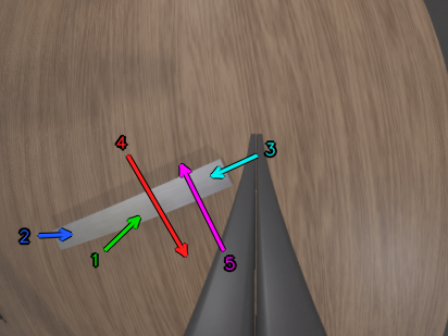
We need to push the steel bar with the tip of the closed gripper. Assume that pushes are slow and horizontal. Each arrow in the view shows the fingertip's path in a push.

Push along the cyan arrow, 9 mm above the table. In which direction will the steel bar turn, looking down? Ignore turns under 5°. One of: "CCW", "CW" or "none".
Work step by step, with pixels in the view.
The push goes from (256, 155) to (212, 175).
In the view, it goes mostly left.
The center of mass is at (125, 213).
The push's line passes through the center of mass.
Pushing left, through the center of mass, slides it with almost no turn.
Answer: none
